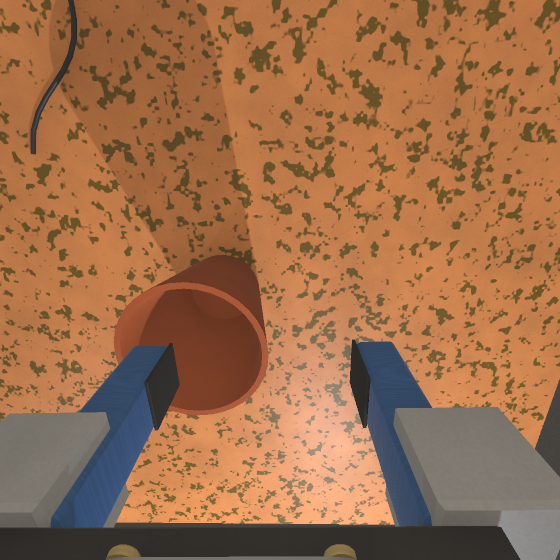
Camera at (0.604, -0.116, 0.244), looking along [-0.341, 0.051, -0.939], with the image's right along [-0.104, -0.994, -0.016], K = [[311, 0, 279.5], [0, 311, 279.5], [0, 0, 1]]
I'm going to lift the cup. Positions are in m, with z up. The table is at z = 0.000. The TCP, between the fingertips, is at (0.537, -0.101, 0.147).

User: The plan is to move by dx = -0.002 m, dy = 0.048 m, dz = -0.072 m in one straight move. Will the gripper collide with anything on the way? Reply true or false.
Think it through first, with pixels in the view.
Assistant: Path of the gripper's tip: (262, 362) to (191, 299)
Height above the table: 0.147 m to 0.075 m
After 0.061 m, a finger hits the cup at (140, 298).
Answer: true

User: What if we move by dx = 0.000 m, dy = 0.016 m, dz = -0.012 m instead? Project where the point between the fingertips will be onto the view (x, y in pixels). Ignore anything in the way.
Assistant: (225, 347)

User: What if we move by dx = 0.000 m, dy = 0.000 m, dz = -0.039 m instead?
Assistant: (268, 314)

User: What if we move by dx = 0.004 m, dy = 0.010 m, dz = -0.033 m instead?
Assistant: (245, 314)

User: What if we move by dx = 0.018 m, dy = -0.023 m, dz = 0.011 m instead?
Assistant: (327, 327)
